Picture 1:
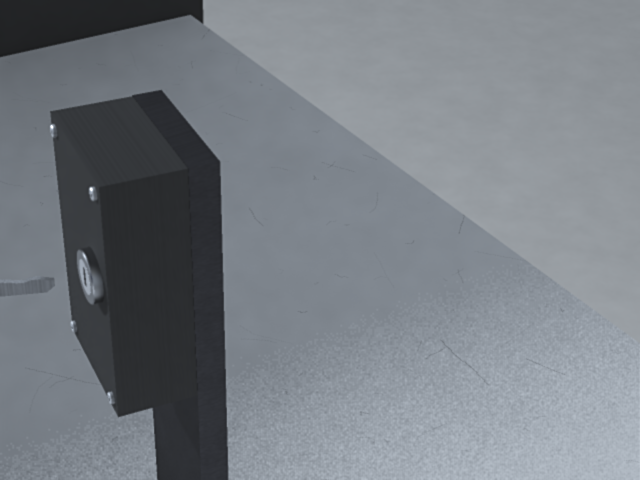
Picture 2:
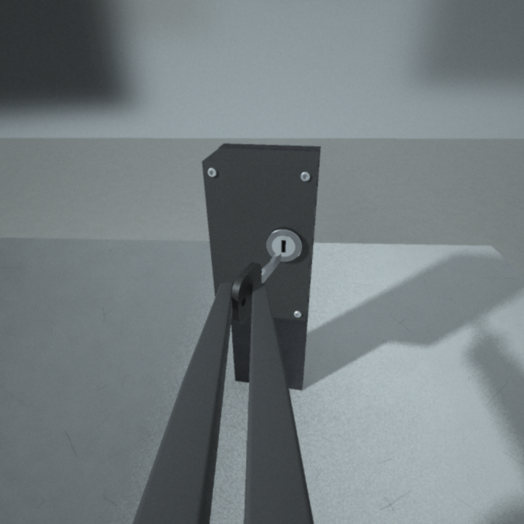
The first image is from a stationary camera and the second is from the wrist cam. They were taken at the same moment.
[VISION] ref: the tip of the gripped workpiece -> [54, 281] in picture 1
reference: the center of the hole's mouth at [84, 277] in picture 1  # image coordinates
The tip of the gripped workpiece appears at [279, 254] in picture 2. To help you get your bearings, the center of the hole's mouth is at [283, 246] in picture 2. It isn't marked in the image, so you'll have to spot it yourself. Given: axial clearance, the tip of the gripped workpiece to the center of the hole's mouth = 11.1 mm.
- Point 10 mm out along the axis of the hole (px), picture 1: [58, 283]

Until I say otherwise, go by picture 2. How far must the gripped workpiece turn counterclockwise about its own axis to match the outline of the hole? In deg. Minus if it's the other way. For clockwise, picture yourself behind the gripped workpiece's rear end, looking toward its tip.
1
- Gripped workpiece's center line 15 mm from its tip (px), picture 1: [12, 285]
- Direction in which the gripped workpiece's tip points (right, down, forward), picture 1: [0.98, -0.09, 0.18]
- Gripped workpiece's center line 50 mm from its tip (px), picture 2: [236, 306]
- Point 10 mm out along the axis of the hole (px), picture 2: [281, 254]

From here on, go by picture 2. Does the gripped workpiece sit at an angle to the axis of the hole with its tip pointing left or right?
Right

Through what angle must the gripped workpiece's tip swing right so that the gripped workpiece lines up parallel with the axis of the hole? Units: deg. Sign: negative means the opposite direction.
-14

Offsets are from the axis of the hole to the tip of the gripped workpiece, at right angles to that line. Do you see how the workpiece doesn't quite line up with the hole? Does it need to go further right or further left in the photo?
It needs to go further right.

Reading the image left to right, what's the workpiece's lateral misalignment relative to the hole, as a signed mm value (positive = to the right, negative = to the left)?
-0.9 mm
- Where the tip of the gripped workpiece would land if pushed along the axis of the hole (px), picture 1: [84, 274]

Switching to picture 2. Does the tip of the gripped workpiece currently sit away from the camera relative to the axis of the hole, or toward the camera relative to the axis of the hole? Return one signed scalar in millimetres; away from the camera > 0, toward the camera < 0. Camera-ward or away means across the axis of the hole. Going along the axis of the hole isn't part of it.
-0.3
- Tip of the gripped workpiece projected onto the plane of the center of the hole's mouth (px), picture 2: [282, 245]

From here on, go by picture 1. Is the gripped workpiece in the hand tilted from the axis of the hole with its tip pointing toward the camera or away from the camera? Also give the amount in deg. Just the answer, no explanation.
Toward, 11°

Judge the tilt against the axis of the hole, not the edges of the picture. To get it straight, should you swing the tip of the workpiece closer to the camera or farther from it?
farther
